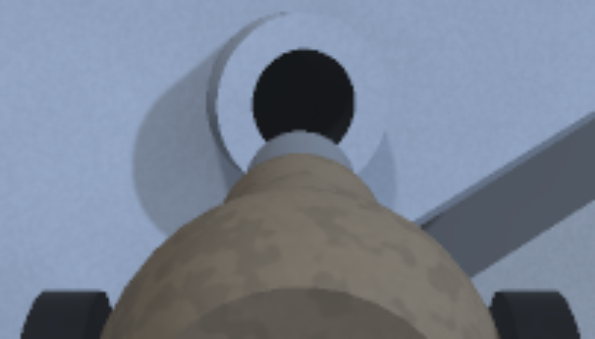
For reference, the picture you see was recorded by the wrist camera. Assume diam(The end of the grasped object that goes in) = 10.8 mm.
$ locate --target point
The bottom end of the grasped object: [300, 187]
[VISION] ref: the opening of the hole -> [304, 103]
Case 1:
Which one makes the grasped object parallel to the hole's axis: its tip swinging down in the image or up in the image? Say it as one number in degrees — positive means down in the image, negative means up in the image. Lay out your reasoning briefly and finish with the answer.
Tip at [300, 187]
30 mm back along its center line: [300, 297]
If it were straight, that would be at [401, 243]
The difference has a component of 51.3 px down in the image
At about 14.25 px/mm, that's 51.3 / 14.25 = 3.6 mm
Its back end leans asin(3.6 / 30) = 7° that way, so its tip points up in the image
Answer: +7
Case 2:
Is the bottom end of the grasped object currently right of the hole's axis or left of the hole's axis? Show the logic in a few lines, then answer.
Tip at [300, 187], hole at [304, 103]
Gap along the axis ≈ 23.9 mm
Pushed straight in, it lands at [247, 157]
Its miss has a component of 56.5 px left
Scale that way ≈ 8.51 px/mm
Offset = 56.5 / 8.51 = 6.6 mm
Answer: left
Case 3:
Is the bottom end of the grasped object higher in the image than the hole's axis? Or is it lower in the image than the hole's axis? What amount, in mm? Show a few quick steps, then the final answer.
Tip at [300, 187], hole at [304, 103]
Gap along the axis ≈ 23.9 mm
Pushed straight in, it lands at [247, 157]
Its miss has a component of 52.8 px down in the image
Scale that way ≈ 9.03 px/mm
Offset = 52.8 / 9.03 = 5.8 mm
Answer: lower, 5.8 mm
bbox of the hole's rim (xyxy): [252, 49, 355, 158]
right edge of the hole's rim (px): [355, 102]
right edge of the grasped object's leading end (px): [353, 188]
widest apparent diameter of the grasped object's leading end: 108 px
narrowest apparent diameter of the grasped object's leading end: 106 px
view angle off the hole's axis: 15°
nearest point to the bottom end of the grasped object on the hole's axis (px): [365, 122]
